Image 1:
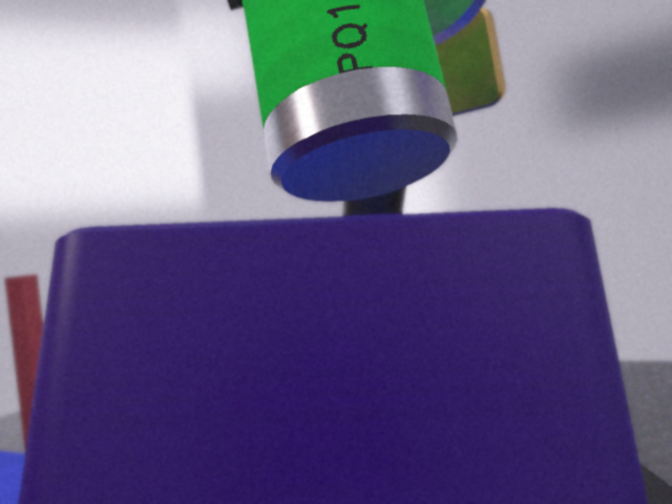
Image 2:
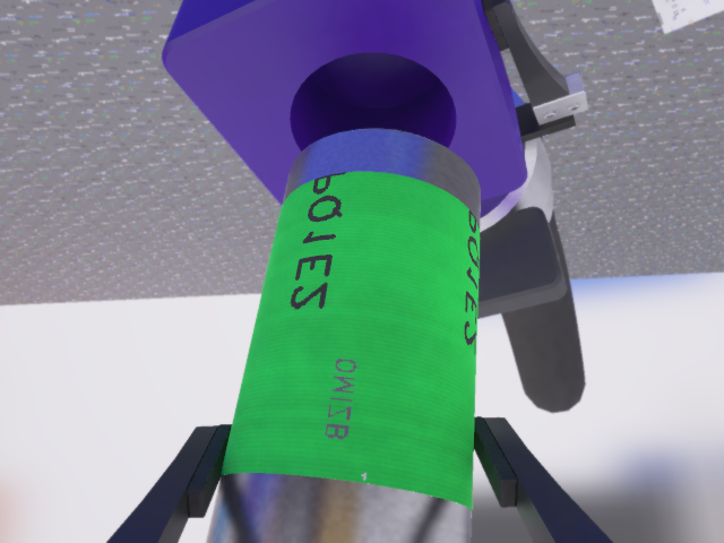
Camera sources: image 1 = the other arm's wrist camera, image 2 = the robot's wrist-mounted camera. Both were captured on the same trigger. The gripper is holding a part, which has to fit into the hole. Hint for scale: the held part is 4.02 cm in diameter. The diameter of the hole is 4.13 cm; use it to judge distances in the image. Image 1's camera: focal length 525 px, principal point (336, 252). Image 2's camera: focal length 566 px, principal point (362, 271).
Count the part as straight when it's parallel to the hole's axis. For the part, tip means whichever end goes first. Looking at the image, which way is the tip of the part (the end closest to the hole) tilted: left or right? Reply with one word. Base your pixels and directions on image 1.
right
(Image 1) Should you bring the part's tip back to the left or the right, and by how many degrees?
The left, 7.8°
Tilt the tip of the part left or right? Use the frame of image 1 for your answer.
Left
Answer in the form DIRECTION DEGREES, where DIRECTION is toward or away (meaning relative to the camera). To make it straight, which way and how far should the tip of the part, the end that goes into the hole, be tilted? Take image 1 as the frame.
toward 5.3
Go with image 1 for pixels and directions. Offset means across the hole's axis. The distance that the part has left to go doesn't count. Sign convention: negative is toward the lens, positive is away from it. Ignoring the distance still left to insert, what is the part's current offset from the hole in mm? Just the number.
4.7
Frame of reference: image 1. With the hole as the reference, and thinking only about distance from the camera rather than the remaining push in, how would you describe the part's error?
Further from the camera than the target
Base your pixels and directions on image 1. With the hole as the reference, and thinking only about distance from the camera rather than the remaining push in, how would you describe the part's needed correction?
Closer to the camera
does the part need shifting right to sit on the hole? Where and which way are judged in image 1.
no
